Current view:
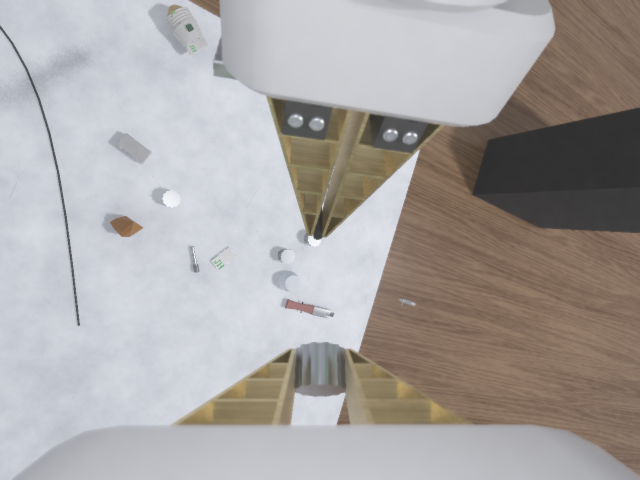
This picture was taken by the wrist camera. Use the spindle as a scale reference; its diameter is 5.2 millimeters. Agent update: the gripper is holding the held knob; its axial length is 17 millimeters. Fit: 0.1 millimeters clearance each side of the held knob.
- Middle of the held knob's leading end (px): (320, 350)
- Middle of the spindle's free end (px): (317, 237)
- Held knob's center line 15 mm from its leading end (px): (320, 385)
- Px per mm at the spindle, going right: 1.8
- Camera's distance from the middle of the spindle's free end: 20.5 cm
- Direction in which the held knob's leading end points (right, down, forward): [0.00, -0.81, 0.58]
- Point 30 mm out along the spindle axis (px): (317, 283)
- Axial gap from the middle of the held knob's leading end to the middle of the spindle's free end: 66.9 mm
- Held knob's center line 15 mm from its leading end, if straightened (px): (320, 385)
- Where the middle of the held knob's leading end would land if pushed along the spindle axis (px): (319, 230)
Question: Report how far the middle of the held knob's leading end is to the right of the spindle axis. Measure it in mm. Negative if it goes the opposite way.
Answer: 1.1
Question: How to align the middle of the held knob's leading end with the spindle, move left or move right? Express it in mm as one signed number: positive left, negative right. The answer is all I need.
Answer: 1.1
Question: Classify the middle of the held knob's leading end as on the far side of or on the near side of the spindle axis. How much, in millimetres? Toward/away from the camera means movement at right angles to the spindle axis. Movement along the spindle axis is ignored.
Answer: Near side, 5.9 mm
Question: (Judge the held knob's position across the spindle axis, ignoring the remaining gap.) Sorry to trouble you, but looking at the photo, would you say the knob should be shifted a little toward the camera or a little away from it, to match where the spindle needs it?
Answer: away
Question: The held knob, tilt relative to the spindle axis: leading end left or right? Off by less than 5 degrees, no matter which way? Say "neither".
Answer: neither
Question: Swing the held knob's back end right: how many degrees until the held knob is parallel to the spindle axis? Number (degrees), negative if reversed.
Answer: 0
